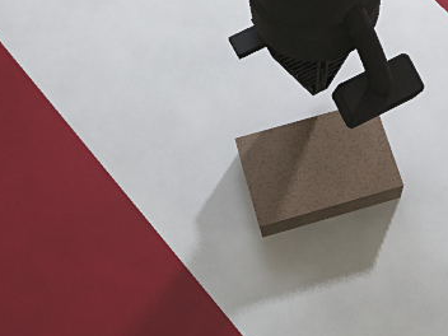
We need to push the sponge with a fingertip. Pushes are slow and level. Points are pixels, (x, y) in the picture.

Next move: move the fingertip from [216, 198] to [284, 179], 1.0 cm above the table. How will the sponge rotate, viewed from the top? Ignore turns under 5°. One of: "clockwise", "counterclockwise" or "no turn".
no turn
